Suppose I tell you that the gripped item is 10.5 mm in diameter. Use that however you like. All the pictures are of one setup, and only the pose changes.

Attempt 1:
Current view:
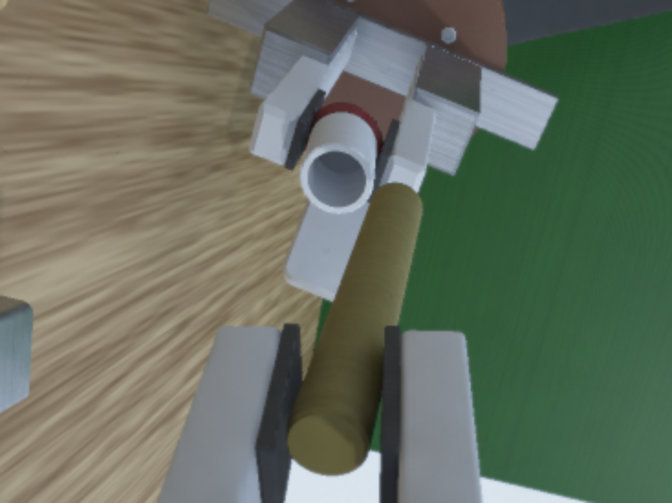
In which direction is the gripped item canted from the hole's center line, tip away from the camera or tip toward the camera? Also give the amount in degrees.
2° away
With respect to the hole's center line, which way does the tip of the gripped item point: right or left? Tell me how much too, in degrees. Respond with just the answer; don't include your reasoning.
6° right
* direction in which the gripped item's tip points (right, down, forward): [0.08, -0.56, 0.83]

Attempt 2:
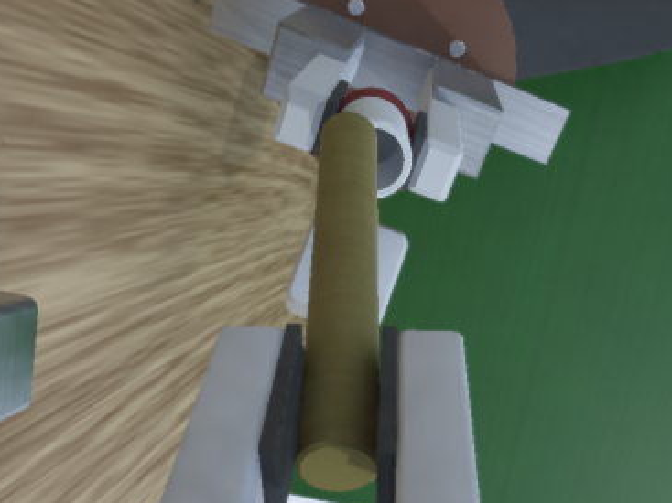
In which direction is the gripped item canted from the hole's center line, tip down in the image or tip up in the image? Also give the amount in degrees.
16° up
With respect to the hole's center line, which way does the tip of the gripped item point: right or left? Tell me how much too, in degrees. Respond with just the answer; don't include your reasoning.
1° right
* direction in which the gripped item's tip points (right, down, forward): [-0.05, -0.74, 0.67]

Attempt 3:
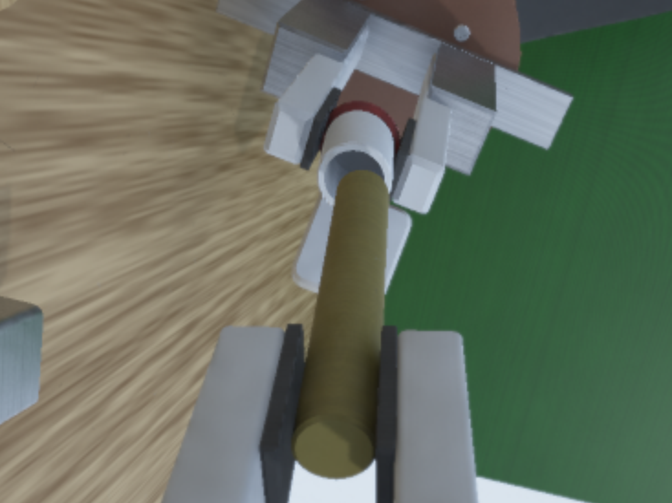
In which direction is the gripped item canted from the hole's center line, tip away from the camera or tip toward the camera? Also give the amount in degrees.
0°
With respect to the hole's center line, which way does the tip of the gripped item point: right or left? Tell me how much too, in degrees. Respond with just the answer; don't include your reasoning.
0°
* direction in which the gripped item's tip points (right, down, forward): [-0.02, -0.59, 0.81]

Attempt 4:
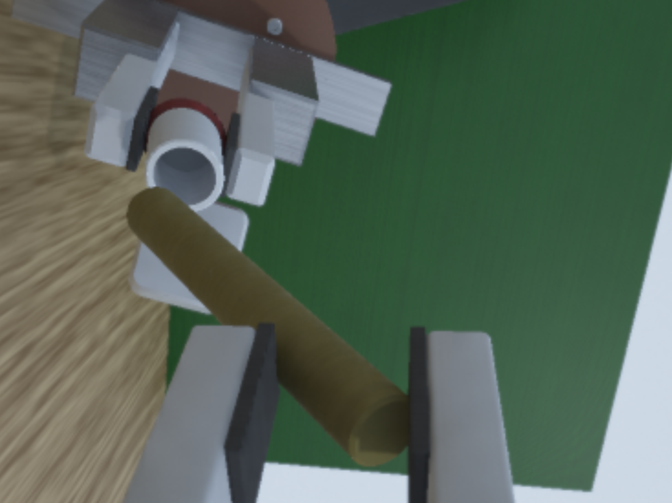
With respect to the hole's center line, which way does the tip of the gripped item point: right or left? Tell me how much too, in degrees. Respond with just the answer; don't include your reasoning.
22° left
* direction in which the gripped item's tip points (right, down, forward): [-0.59, -0.49, 0.64]

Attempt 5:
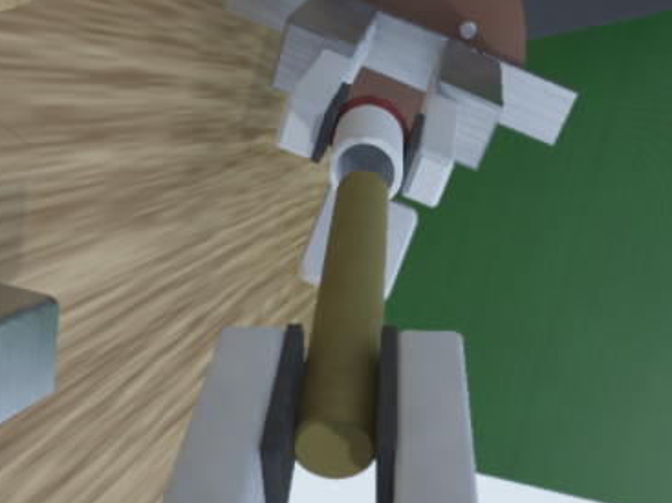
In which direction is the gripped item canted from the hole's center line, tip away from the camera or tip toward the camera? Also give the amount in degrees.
0°
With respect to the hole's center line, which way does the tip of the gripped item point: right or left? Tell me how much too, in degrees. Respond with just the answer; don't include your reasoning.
0°
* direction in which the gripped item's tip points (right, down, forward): [-0.02, -0.59, 0.81]

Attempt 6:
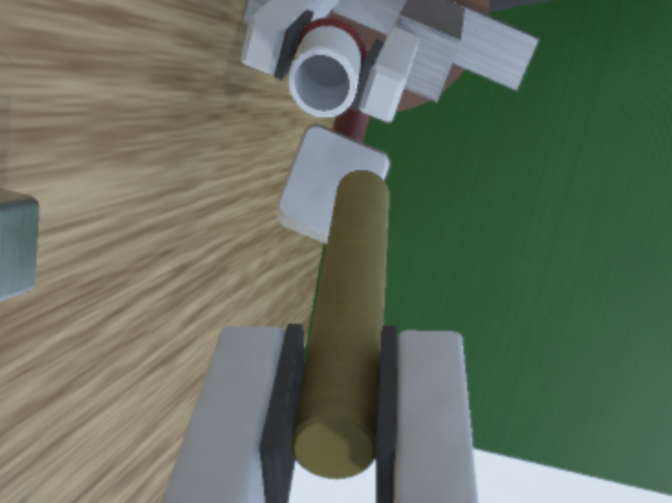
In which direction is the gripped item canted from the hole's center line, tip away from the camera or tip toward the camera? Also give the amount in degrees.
0°
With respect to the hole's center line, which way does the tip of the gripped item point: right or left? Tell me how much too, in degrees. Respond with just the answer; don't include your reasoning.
0°
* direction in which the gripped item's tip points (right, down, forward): [-0.02, -0.59, 0.81]

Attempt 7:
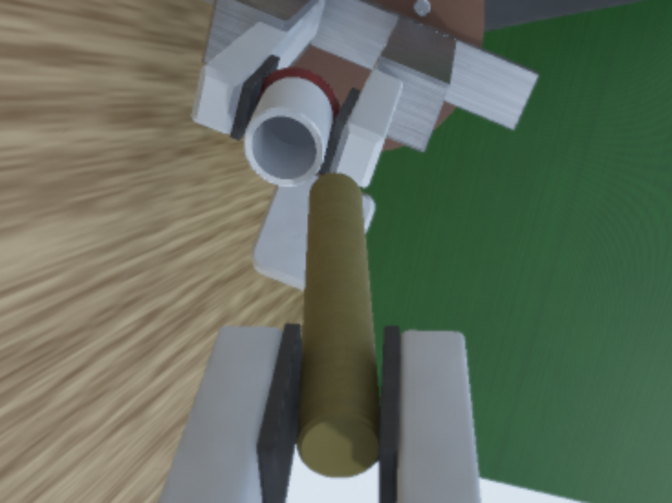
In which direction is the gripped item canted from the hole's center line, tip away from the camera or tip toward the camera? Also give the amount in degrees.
2° away
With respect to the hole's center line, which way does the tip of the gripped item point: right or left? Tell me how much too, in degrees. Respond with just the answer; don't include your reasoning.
4° left
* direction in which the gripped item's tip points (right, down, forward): [-0.10, -0.58, 0.81]

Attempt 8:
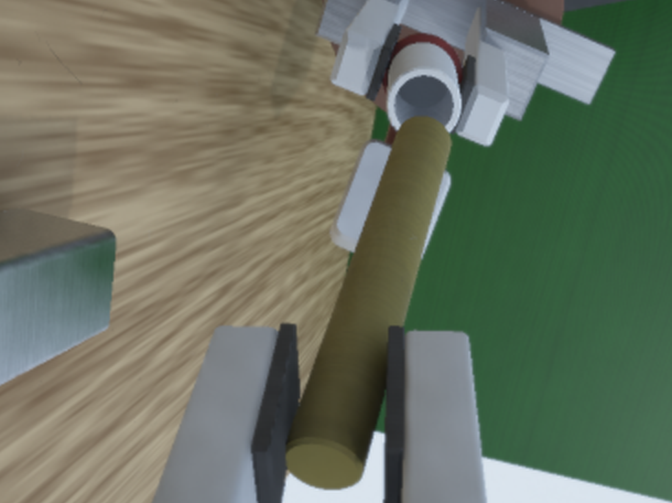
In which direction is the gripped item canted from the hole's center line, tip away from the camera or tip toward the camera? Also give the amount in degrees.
11° toward
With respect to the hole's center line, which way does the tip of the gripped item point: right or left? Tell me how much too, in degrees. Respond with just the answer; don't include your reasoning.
11° right
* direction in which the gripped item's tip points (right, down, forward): [0.16, -0.73, 0.67]
